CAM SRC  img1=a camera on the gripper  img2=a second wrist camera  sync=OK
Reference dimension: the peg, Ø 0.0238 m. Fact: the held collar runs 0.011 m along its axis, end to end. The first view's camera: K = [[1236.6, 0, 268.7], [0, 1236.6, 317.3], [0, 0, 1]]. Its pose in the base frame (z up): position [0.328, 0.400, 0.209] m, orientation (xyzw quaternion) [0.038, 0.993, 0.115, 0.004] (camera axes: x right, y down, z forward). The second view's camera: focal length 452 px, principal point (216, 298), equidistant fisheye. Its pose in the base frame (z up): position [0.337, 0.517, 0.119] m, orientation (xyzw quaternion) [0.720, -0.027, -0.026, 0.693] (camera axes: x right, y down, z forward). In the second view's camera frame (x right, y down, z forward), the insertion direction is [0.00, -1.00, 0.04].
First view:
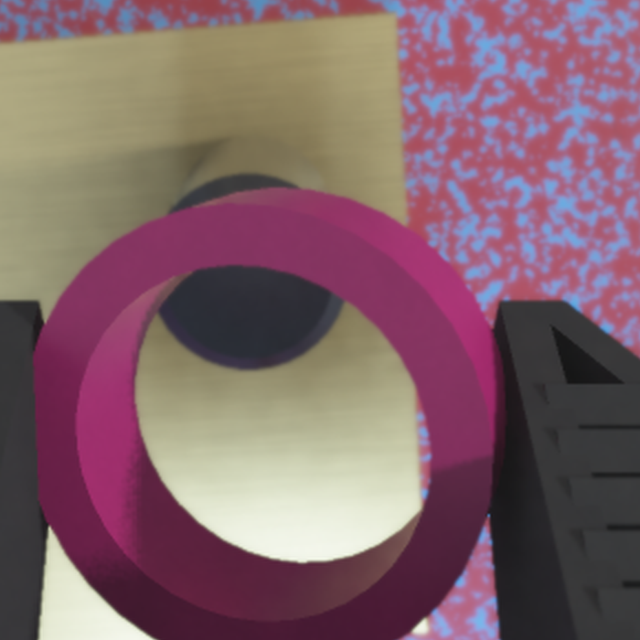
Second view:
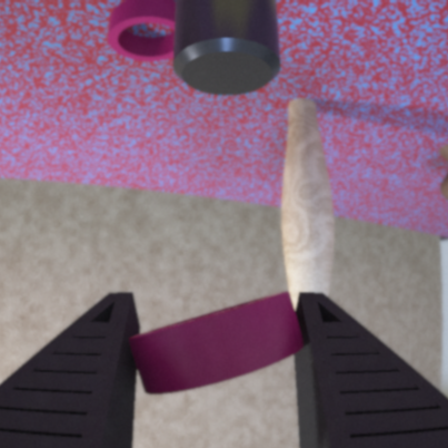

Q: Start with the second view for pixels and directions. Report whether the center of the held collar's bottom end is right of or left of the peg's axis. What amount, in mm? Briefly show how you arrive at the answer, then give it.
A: Leading end at (208, 314), peg at (227, 75)
Gap along the axis ≈ 51.8 mm
Pushed straight on, it lands at (209, 76)
Its miss has a component of 17.8 px left
Scale that way ≈ 4.56 px/mm
Offset = 17.8 / 4.56 = 3.9 mm
Final answer: 3.9 mm left
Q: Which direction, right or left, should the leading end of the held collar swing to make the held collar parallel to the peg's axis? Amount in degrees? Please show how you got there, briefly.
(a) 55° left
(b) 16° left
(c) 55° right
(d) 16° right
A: Leading end at (208, 314)
10 mm back along its center line: (222, 362)
If it were straight, that would be at (208, 364)
The difference has a component of 14.2 px right
At about 5.04 px/mm, that's 14.2 / 5.04 = 2.8 mm
Its rear end leans asin(2.8 / 10) = 16° that way, so its leading end points left
Final answer: d
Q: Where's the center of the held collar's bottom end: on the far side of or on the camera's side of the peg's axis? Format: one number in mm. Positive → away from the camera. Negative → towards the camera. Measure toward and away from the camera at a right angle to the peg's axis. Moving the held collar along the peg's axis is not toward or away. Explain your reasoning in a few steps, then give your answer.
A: Leading end at (208, 314), peg at (227, 75)
Gap along the axis ≈ 51.8 mm
Pushed straight on, it lands at (209, 76)
Its miss has a component of 1.1 px away from the camera
Scale that way ≈ 2.22 px/mm
Offset = 1.1 / 2.22 = 0.5 mm
Final answer: 0.5
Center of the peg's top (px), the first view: (248, 277)
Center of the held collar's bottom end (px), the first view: (289, 405)
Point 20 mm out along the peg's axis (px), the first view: (245, 316)
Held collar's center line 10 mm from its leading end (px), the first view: (249, 443)
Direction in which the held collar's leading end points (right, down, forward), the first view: [0.28, -0.20, 0.94]
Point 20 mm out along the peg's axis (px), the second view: (227, 158)
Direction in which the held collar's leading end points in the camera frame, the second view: [-0.28, -0.96, 0.01]
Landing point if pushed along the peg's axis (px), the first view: (282, 272)
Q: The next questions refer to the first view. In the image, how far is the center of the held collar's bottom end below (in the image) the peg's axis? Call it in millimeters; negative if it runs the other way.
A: -0.5
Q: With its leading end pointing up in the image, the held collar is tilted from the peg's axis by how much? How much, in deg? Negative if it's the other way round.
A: -1
